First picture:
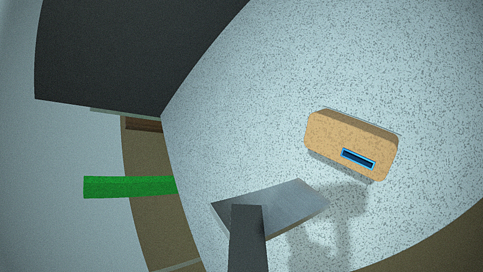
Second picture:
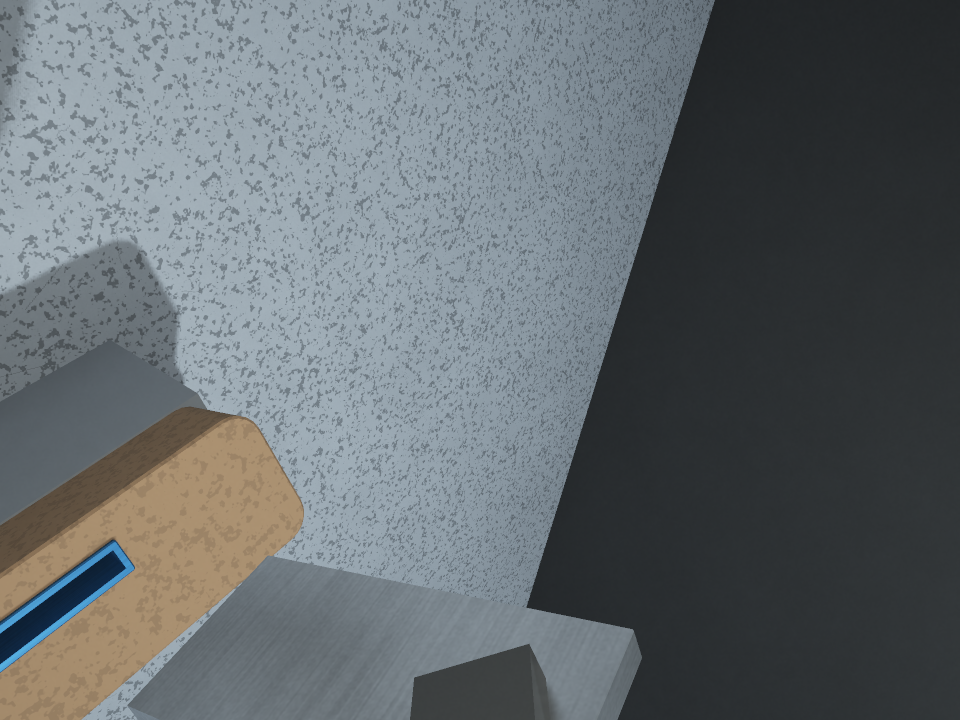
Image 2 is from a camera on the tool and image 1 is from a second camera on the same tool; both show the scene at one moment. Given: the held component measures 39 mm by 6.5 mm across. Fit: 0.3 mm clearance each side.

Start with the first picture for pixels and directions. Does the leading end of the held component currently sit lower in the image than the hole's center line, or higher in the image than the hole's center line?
Lower
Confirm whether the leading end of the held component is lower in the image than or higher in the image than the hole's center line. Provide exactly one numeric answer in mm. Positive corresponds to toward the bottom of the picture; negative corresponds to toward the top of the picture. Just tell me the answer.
6.5
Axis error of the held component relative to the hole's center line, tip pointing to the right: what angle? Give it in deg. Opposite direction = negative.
11
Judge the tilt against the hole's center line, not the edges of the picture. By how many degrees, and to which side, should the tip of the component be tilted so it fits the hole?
11° to the left
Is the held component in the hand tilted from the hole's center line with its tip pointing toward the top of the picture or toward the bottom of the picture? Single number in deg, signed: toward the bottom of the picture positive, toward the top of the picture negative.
6
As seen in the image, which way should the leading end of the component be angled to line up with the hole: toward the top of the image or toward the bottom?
top
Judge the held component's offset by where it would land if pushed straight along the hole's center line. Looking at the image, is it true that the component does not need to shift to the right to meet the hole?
No
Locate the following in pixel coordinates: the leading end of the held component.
[313, 192]
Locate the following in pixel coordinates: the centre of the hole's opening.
[357, 159]
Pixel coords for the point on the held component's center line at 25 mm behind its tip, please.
[293, 201]
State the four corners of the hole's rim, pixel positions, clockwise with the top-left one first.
[343, 149], [373, 163], [371, 168], [341, 155]
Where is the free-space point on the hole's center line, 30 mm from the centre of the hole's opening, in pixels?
[350, 169]
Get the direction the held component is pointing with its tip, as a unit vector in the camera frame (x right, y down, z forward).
[0.85, -0.07, 0.52]
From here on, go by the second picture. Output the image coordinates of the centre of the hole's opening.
[55, 607]
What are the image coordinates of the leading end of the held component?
[210, 634]
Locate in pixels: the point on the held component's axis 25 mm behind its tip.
[295, 660]
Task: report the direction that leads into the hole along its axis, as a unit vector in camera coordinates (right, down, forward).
[-0.68, -0.03, 0.73]
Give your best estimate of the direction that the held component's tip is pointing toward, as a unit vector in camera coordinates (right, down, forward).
[-0.83, 0.01, 0.56]
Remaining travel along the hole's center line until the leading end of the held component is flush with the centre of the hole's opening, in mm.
81.5 mm
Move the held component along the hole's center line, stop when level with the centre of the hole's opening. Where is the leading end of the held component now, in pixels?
[87, 549]
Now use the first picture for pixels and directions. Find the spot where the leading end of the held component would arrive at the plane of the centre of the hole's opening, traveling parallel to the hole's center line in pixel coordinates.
[344, 160]
